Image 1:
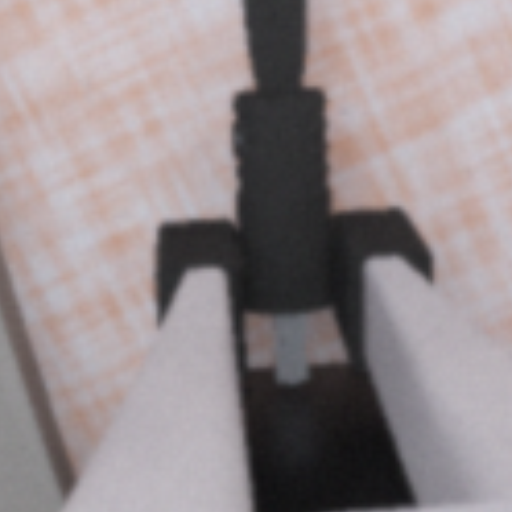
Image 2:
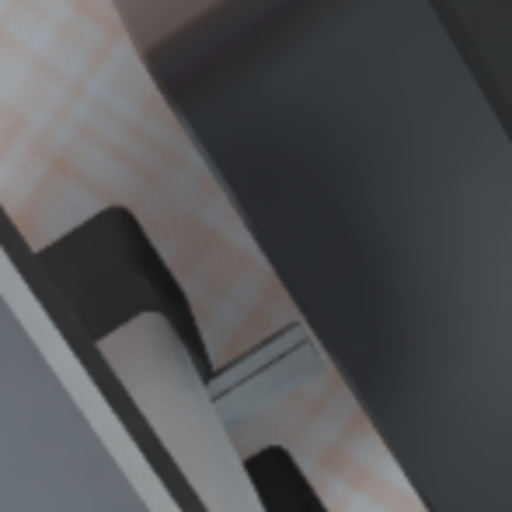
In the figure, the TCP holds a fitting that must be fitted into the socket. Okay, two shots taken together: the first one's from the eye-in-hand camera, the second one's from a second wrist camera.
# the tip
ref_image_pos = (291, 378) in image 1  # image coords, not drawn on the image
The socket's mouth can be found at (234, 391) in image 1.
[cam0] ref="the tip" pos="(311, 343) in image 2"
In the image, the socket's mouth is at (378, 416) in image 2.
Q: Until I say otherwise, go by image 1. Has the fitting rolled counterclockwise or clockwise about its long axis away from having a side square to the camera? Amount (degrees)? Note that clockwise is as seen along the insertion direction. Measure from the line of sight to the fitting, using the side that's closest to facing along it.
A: Unclear from this view: probably between 33° clockwise and 30° counterclockwise. I'd look again from closer, or from another side.
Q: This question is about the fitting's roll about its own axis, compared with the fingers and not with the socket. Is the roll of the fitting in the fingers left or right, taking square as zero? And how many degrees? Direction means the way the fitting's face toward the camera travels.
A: Hard to tell from this view: probably between 31° left and 9° right. A closer look or another angle would help.
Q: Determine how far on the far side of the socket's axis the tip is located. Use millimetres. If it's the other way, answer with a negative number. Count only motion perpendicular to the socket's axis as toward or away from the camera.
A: 0.3
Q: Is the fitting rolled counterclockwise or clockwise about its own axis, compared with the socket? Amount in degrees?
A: Unclear from this view: somewhere between 23° clockwise and 17° counterclockwise. A closer look or another angle would help.
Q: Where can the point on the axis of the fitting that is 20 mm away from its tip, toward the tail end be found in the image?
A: (285, 231)
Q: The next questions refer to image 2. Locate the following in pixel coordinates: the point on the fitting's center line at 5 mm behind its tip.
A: (254, 380)
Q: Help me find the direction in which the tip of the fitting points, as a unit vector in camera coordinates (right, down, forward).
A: [0.84, -0.53, -0.08]
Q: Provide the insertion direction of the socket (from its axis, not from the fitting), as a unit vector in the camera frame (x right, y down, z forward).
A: [0.84, -0.53, -0.08]
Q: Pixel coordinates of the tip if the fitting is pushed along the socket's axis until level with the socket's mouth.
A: (326, 334)
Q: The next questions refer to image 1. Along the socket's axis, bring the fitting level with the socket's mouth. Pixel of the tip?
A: (292, 387)
